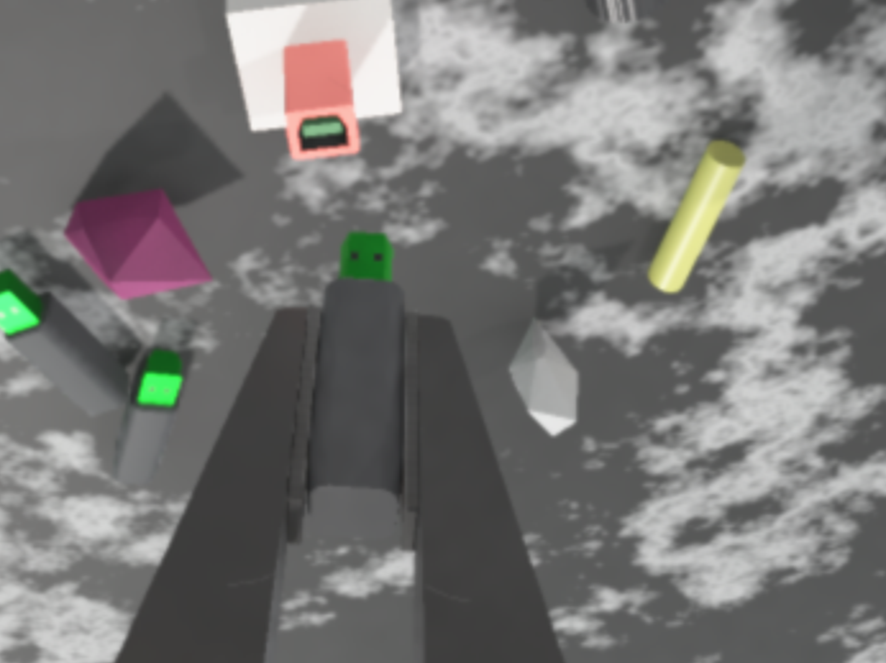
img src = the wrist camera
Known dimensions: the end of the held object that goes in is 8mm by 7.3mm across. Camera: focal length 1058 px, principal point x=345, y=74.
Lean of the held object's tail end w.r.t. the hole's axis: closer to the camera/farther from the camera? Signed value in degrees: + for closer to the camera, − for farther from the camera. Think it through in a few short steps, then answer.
If it were straight, the held object would be seen about 49° from end-on
It's seen about 42° from end-on
Its tail end leans 49 - 42 = 7° closer to the camera, so its tip points farther from the camera
=> 7
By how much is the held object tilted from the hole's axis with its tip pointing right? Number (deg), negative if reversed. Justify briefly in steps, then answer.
Tip at x=366, y=249
30 mm back along its center line: x=358, y=402
If it were straight, that would be at x=384, y=420
The difference has a component of 24.8 px left
At about 7.5 px/mm, that's 24.8 / 7.5 = 3.3 mm
Its tail end leans asin(3.3 / 30) = 6° that way, so its tip points right
=> 6
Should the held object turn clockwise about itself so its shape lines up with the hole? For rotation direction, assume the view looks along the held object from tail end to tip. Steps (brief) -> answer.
Across its tip, its midline runs from x=341, y=247 to x=392, y=250
Matched to the hole, that would run from x=341, y=250 to x=392, y=248
So it's rolled about 8° clockwise
=> No
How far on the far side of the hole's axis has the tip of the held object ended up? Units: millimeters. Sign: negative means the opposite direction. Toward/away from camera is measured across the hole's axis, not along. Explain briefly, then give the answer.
Tip at x=366, y=249, hole at x=322, y=132
Gap along the axis ≈ 20.8 mm
Pushed straight in, it lands at x=356, y=155
Its miss has a component of 26.1 px farther from the camera
Scale that way ≈ 4.27 px/mm
Offset = 26.1 / 4.27 = 6.1 mm
=> 6.1
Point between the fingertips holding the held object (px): x=362, y=328
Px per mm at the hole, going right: 6.0
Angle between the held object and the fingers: 0 deg
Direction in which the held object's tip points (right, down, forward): [0.05, -0.54, 0.84]
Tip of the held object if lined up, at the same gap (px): x=329, y=226
